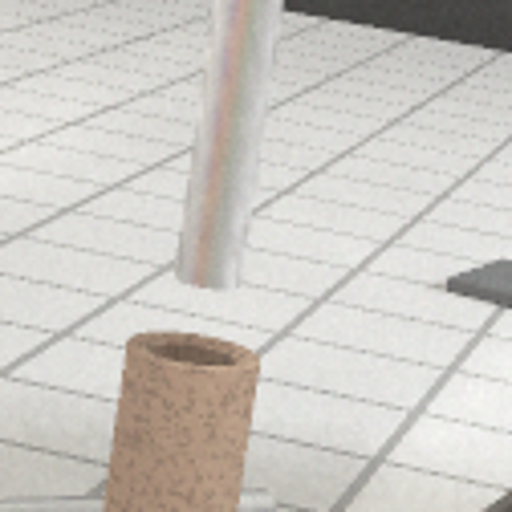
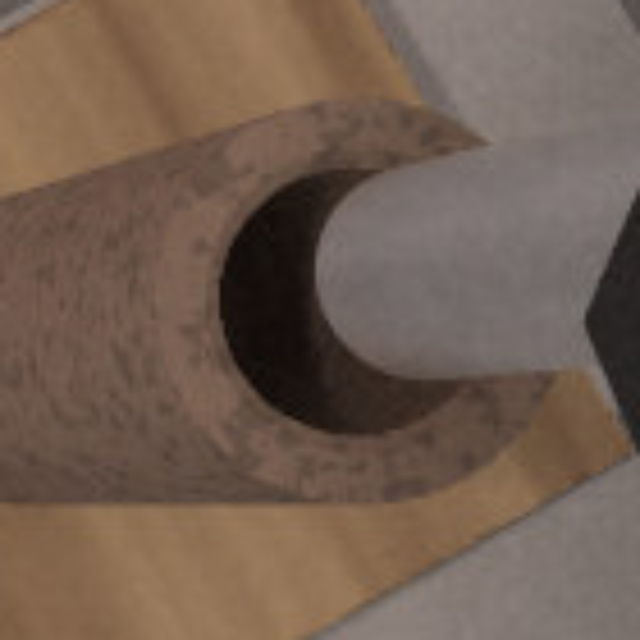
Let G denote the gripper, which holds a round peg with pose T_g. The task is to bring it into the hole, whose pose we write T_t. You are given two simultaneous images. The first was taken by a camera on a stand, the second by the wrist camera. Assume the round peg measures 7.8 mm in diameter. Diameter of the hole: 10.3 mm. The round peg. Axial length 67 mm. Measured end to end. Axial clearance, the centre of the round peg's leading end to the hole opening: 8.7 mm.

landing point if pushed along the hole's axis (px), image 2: [337, 286]
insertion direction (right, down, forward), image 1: [-0.15, 0.97, 0.21]
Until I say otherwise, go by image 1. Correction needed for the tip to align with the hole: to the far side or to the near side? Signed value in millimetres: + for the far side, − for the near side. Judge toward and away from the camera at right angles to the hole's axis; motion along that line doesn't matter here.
+1.0
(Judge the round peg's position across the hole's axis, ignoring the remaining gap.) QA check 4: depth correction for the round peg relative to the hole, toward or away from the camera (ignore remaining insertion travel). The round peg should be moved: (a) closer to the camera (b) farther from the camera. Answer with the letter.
b
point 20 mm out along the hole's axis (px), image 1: [219, 183]
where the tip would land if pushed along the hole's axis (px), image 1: [196, 353]
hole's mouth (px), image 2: [361, 300]
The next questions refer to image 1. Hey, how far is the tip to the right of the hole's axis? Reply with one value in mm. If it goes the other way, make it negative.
+0.3
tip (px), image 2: [424, 272]
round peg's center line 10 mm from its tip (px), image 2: [540, 253]
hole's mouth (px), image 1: [193, 351]
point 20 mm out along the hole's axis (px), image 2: [584, 267]
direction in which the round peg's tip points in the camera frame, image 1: [-0.15, 0.97, 0.21]
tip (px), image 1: [207, 280]
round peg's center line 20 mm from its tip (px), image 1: [232, 110]
